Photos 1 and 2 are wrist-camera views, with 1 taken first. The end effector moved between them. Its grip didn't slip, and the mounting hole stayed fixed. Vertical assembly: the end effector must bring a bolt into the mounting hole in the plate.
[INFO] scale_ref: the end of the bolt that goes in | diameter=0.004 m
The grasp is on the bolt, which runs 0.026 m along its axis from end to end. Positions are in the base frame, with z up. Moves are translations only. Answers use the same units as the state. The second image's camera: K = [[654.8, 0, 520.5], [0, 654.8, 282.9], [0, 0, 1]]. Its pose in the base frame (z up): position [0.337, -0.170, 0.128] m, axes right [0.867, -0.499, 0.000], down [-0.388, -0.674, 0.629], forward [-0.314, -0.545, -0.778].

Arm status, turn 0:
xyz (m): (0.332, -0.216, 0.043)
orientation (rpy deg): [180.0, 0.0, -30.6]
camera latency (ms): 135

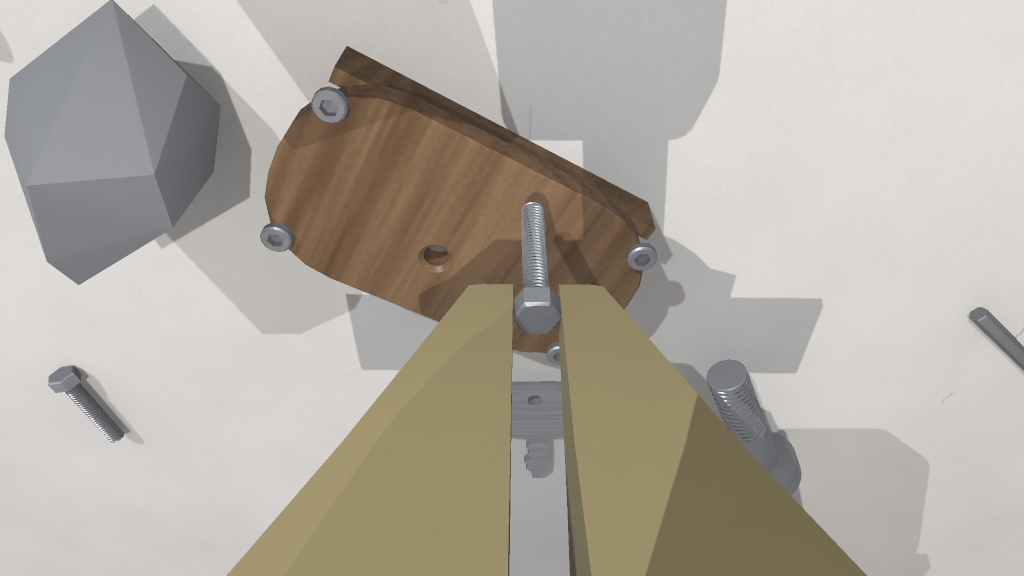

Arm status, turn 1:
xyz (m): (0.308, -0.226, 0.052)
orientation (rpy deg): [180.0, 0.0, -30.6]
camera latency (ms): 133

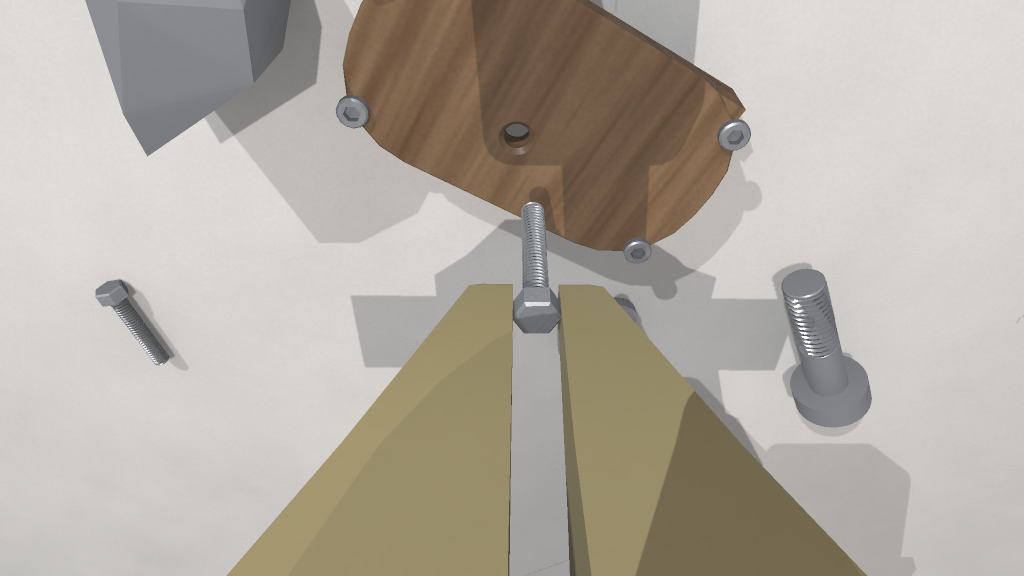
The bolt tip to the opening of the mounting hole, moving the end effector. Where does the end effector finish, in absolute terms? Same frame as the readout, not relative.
(0.308, -0.221, 0.034)

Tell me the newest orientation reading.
[180.0, 0.0, -30.6]

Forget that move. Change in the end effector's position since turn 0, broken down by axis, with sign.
(-0.024, -0.010, 0.009)

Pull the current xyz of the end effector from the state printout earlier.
(0.308, -0.226, 0.052)
